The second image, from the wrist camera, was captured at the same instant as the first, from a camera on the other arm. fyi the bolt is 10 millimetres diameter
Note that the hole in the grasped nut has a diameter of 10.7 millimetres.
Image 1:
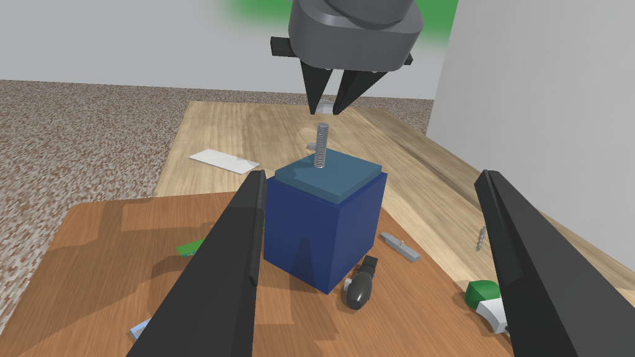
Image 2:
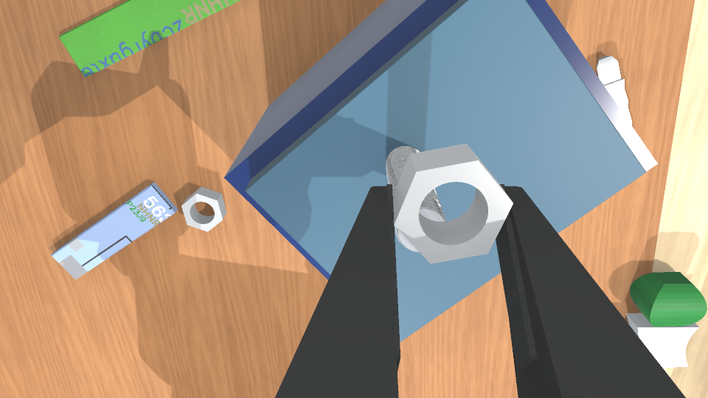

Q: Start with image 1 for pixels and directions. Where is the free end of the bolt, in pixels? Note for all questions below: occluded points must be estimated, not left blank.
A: (323, 124)
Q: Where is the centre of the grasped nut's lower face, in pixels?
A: (323, 111)
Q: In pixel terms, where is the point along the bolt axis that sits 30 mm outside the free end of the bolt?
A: (327, 89)
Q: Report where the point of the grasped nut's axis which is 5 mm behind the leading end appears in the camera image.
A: (323, 105)
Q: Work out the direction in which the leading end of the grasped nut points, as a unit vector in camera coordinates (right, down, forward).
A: [-0.12, 0.89, 0.43]
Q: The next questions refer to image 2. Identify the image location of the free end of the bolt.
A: (422, 230)
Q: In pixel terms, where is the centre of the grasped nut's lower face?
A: (443, 192)
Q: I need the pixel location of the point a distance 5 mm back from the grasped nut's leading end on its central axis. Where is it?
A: (449, 204)
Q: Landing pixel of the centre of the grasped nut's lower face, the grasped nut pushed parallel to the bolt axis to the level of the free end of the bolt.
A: (436, 175)
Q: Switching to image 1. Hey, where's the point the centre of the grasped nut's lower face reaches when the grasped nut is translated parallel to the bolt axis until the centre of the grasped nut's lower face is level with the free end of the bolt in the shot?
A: (322, 120)
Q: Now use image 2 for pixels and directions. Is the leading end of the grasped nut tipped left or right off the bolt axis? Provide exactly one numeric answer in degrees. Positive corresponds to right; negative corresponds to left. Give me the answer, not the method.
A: -1
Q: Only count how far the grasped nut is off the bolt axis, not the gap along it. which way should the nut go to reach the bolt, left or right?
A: left
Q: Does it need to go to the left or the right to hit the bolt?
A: left
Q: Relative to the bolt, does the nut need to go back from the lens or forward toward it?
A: Back from the lens, 10 mm.
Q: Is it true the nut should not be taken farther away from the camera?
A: No
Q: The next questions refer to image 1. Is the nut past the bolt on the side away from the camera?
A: Yes
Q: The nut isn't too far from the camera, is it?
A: Yes, it is.
